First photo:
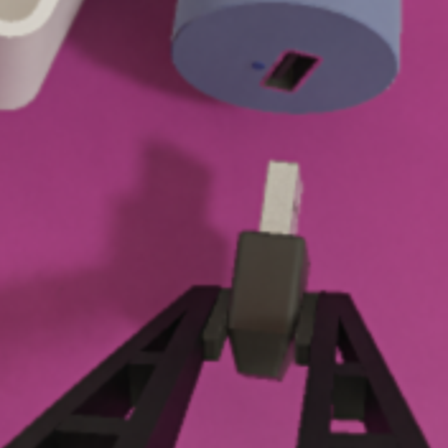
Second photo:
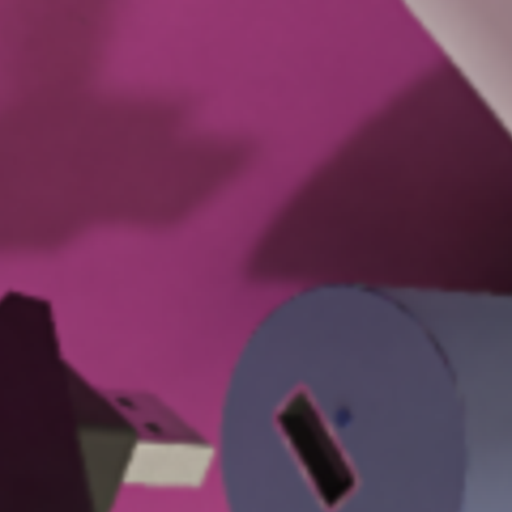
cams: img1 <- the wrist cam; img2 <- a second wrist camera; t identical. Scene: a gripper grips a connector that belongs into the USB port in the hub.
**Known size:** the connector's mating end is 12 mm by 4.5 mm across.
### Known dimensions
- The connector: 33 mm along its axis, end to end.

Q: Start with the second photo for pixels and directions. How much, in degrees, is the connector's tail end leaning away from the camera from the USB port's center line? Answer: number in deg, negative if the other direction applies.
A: 2

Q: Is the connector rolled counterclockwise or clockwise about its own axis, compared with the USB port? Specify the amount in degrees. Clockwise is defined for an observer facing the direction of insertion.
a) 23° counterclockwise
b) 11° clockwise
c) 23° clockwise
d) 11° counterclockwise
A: a

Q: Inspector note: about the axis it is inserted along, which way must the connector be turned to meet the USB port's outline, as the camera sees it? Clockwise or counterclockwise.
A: clockwise

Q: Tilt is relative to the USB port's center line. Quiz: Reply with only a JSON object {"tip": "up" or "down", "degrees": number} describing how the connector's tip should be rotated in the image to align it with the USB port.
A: {"tip": "up", "degrees": 5}

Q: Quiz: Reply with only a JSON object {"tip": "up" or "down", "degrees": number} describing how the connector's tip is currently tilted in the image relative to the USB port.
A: {"tip": "down", "degrees": 5}

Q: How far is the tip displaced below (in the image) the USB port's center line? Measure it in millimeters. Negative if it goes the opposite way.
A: -1.8

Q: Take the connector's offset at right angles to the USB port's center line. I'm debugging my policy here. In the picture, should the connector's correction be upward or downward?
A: Downward

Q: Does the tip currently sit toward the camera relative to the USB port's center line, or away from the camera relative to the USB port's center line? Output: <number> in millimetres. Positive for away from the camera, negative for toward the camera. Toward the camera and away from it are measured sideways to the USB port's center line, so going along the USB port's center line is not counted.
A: 3.7

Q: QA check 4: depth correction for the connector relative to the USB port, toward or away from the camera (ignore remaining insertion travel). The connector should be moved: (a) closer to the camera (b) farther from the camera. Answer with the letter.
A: a

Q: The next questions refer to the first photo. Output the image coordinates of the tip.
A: (286, 173)

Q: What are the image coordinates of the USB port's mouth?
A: (290, 72)

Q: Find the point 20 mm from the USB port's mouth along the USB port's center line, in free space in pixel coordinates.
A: (280, 184)

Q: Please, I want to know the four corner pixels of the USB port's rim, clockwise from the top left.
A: (288, 50), (319, 58), (291, 91), (262, 85)

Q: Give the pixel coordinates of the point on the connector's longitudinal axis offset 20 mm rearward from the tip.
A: (270, 295)

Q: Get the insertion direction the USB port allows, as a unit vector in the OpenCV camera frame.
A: [0.06, -0.99, 0.13]

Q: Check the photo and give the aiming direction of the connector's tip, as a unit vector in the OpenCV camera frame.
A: [0.12, -0.99, 0.06]

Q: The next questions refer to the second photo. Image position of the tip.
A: (176, 438)

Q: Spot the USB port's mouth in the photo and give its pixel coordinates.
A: (315, 448)

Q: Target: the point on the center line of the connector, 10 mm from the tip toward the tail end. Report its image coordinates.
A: (96, 432)

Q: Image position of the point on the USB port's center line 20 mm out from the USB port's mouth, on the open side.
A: (175, 456)

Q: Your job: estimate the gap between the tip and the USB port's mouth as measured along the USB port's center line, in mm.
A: 16.5

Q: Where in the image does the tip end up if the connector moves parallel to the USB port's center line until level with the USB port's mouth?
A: (290, 433)

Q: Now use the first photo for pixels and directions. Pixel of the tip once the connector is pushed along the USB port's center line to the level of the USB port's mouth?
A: (293, 84)
